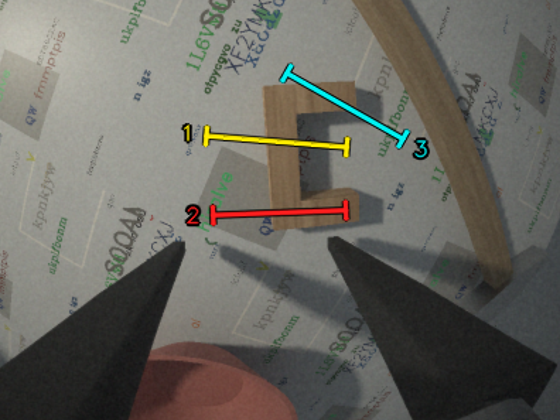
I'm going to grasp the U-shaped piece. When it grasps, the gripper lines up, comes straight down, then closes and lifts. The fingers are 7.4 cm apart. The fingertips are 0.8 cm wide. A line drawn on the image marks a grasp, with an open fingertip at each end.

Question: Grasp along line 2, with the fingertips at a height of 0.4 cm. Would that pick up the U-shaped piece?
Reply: No.
